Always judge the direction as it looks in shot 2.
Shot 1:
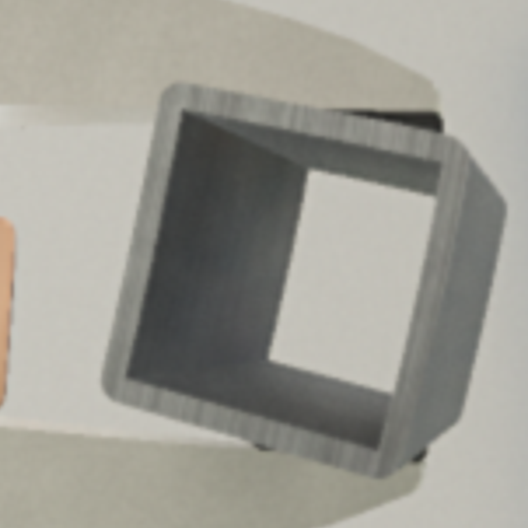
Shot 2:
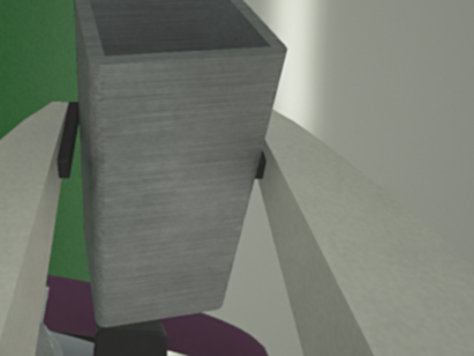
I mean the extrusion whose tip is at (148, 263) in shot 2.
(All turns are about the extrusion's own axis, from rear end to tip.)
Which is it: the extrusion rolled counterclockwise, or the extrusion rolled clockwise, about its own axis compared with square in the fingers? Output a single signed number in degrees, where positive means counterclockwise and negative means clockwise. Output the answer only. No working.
10
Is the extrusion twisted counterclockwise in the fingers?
yes
